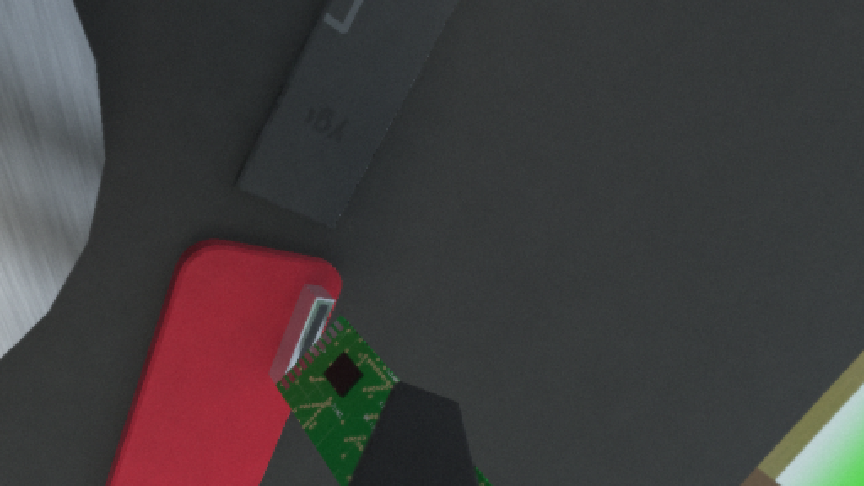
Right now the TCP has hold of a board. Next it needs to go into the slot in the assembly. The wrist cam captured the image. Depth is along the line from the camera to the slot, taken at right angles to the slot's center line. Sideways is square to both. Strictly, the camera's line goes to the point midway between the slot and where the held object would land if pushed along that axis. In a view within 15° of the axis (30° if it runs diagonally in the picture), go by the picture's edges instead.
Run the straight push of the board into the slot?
No. Roll the board 25 deg anticlockwise, as seen from its tail end. Then guide it straight in.
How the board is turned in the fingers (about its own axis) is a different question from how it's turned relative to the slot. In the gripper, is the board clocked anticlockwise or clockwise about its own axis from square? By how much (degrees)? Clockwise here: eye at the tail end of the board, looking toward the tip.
clockwise, 29 deg
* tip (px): (309, 350)
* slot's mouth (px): (307, 346)
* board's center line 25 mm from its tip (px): (360, 417)
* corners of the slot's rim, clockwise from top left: (320, 304), (328, 305), (295, 386), (286, 386)
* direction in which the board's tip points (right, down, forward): [-0.56, -0.50, 0.66]
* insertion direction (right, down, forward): [-0.56, -0.50, 0.66]
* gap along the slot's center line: 1.9 mm
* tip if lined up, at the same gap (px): (310, 351)
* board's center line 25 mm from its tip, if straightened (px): (360, 417)
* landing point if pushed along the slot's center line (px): (306, 346)
